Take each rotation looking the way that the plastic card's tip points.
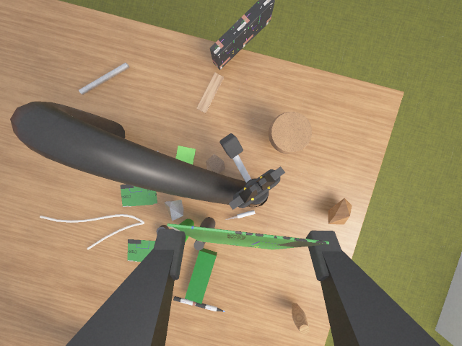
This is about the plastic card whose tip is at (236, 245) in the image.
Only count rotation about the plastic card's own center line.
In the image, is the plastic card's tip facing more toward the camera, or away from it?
away

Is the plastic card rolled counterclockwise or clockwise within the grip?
clockwise

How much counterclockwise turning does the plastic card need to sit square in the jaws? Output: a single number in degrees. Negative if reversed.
5.6
